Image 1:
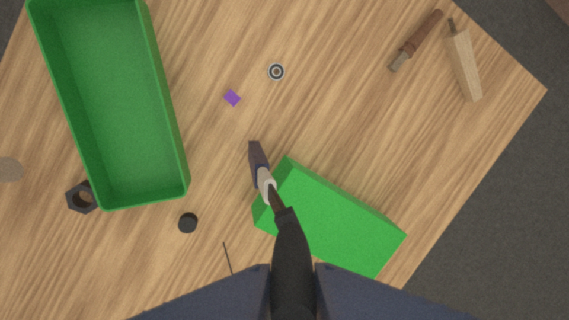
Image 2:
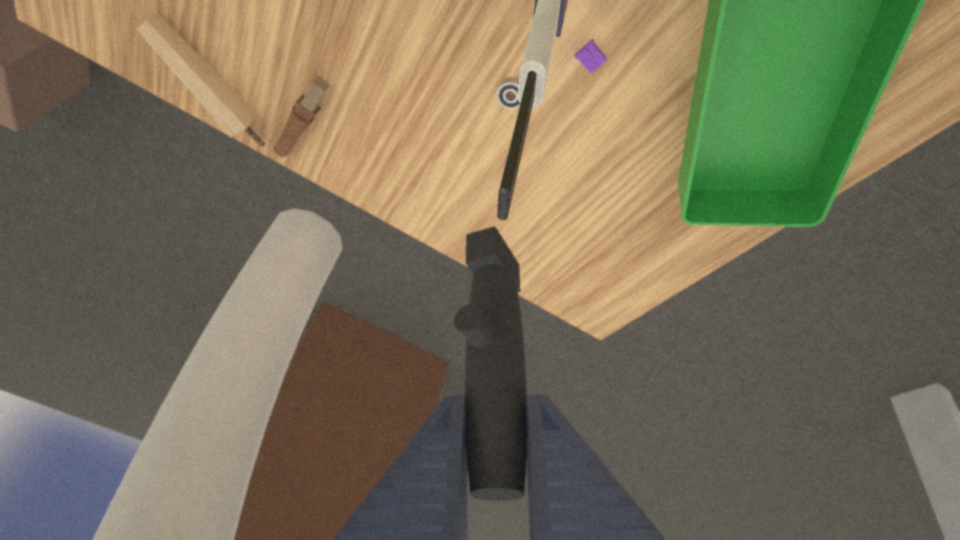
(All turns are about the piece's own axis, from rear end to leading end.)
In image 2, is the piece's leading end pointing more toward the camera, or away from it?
Away
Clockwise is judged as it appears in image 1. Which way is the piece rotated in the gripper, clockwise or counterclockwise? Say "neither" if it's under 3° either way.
Counterclockwise
